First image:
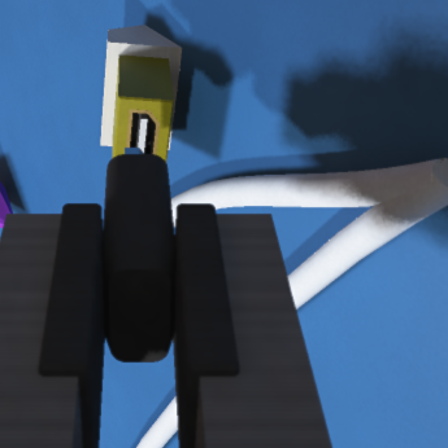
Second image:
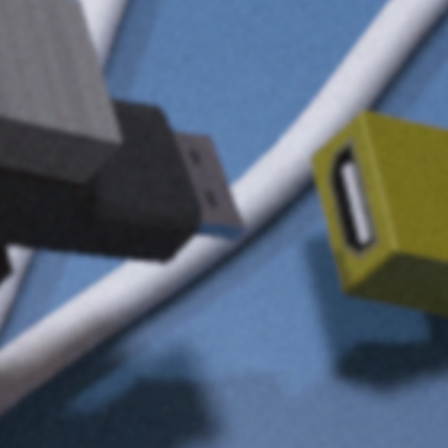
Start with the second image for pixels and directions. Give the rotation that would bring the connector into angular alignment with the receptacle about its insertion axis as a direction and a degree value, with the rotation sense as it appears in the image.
clockwise 5 deg
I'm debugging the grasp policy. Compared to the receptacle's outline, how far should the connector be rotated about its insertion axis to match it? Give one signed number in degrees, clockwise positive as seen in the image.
5°
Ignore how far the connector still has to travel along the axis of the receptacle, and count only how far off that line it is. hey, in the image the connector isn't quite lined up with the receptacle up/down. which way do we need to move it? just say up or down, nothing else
up
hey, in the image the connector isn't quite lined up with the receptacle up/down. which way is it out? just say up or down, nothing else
down
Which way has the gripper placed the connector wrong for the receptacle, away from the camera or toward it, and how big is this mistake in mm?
Toward the camera, 3.9 mm.
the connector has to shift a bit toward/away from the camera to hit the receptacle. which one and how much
away, 3.9 mm
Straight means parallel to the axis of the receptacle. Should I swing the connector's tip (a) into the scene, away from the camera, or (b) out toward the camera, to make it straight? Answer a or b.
b
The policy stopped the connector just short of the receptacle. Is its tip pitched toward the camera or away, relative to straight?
Its tip is pitched away from the camera.
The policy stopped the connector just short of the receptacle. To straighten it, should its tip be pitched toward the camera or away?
Its tip should be pitched toward the camera.
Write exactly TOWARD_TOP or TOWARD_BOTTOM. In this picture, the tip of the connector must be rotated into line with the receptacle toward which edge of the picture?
TOWARD_BOTTOM
